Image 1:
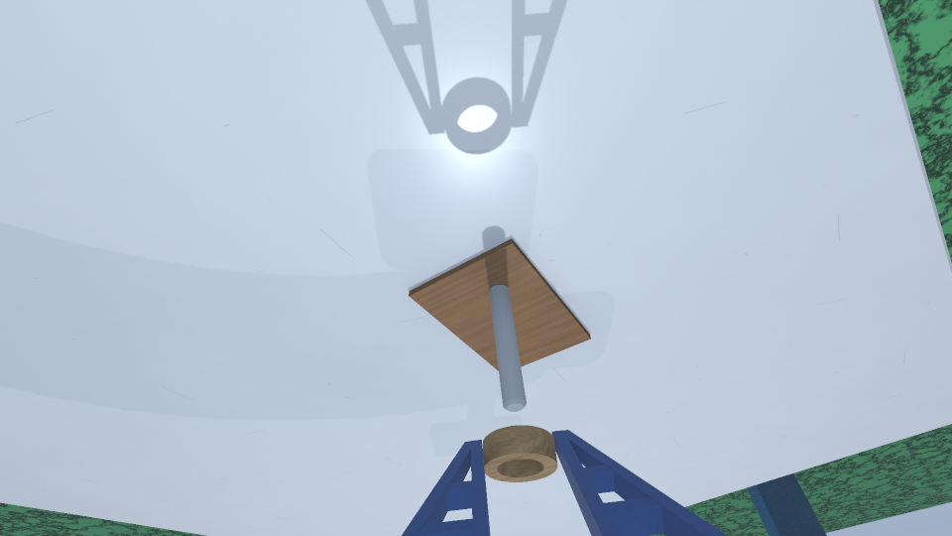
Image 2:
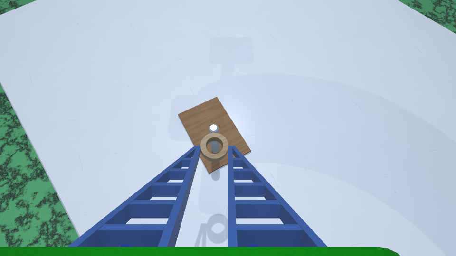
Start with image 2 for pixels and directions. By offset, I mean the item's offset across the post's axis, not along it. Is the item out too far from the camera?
No
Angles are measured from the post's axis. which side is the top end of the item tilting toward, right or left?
right
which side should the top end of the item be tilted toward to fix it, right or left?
left
